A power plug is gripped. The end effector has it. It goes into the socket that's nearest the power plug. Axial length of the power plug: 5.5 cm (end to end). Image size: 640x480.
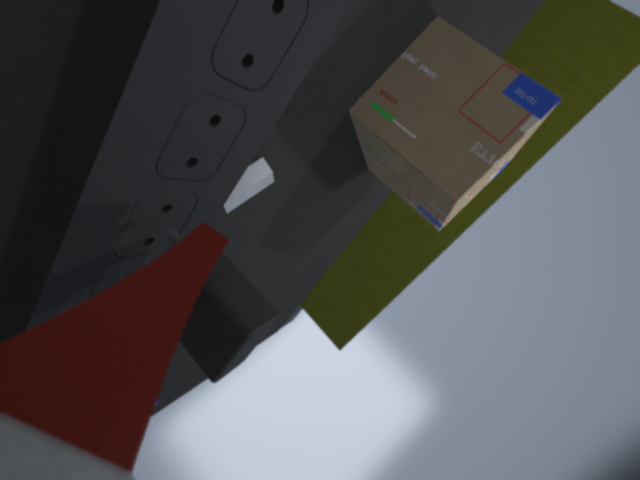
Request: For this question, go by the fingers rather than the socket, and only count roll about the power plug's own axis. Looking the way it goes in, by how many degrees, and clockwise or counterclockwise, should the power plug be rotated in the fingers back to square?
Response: It should be rotated 12° clockwise back to square.

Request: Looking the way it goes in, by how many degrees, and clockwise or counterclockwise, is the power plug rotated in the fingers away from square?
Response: It's rotated 12° counterclockwise away from square.

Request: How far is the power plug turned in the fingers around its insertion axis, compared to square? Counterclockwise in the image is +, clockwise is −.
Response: 12°

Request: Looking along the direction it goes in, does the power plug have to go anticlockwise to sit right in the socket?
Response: No

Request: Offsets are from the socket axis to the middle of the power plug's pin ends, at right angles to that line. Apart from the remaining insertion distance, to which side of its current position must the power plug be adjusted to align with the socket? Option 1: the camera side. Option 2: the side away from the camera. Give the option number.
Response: 1

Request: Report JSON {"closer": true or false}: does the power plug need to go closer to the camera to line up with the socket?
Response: {"closer": true}

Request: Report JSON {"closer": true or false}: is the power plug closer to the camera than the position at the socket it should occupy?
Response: {"closer": false}

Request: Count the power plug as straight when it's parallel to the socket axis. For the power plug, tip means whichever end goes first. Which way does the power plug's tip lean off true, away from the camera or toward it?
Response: Toward

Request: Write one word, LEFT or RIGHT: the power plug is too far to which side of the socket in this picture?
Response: LEFT

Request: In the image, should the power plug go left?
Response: No

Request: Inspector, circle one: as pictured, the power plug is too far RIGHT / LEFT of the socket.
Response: Left

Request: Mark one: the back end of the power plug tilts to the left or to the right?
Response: right
